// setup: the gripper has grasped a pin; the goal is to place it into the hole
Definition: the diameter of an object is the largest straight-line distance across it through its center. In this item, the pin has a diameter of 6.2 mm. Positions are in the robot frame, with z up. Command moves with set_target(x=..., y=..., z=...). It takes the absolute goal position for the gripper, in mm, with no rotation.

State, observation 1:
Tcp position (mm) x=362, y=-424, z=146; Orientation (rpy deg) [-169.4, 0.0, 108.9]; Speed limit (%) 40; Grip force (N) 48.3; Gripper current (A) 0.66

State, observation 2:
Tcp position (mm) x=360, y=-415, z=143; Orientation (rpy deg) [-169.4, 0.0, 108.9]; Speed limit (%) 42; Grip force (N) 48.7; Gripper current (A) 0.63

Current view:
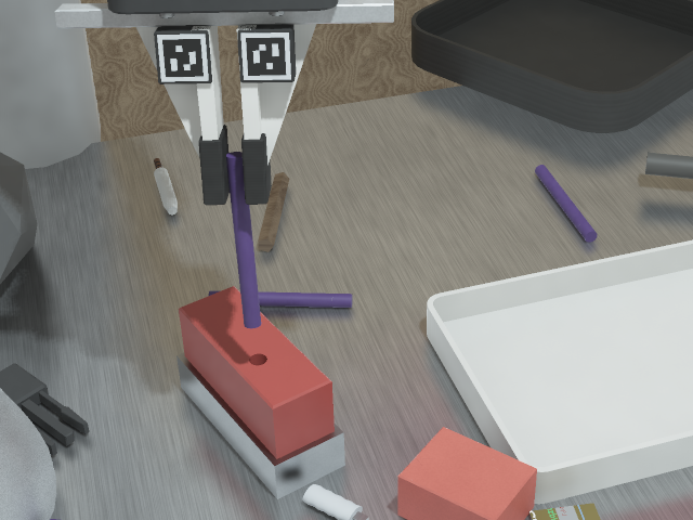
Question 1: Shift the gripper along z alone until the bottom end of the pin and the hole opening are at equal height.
set_target(x=360, y=-415, z=122)

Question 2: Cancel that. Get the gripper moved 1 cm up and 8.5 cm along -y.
set_target(x=360, y=-500, z=153)
